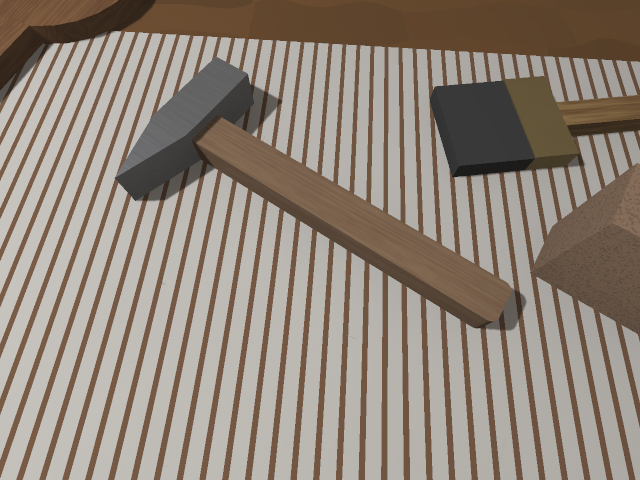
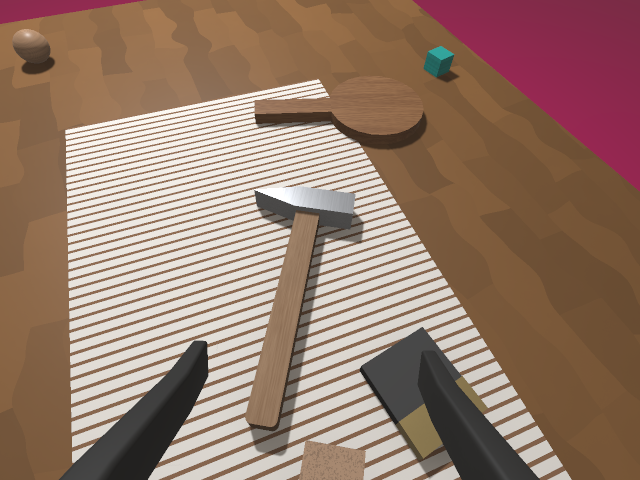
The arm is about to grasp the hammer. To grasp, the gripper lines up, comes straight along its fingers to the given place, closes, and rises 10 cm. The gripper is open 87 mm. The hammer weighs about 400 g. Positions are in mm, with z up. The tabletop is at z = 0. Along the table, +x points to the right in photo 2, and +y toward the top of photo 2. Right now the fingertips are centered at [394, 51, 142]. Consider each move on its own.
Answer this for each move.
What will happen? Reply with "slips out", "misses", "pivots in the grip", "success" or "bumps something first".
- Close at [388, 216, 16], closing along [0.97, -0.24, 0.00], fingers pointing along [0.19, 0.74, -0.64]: success
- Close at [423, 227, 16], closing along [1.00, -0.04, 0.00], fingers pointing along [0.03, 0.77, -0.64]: bumps something first
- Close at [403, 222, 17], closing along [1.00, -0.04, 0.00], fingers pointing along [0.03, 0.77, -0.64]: success
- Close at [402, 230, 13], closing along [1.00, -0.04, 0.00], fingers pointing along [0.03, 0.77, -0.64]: success
